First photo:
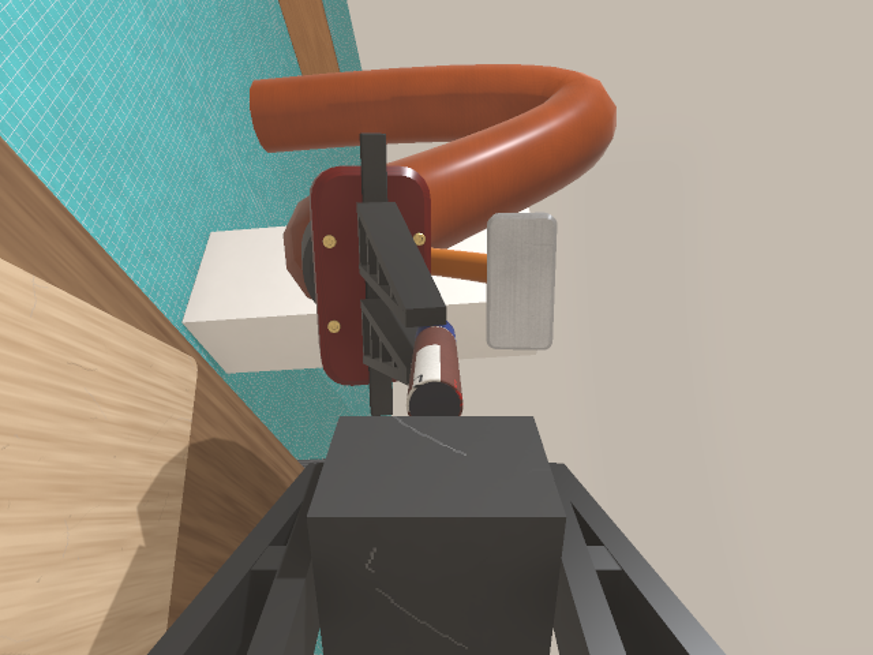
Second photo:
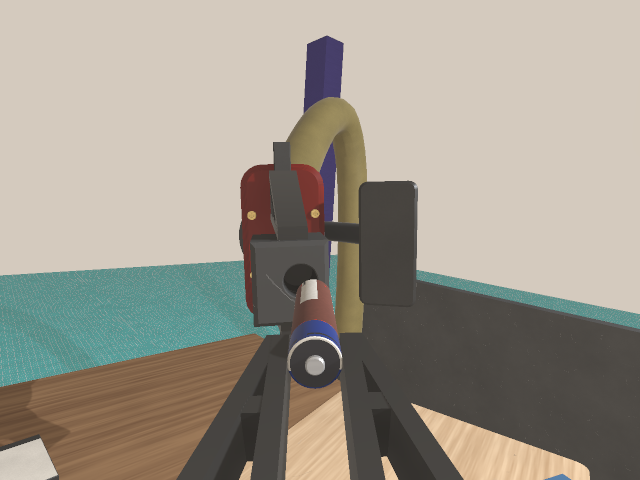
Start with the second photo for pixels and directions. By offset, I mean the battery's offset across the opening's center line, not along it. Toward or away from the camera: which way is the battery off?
Away from the camera
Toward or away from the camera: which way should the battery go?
Toward the camera
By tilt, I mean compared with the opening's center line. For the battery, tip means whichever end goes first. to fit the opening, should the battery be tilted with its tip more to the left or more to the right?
left
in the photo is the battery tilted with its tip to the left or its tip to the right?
right
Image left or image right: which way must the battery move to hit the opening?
Image left
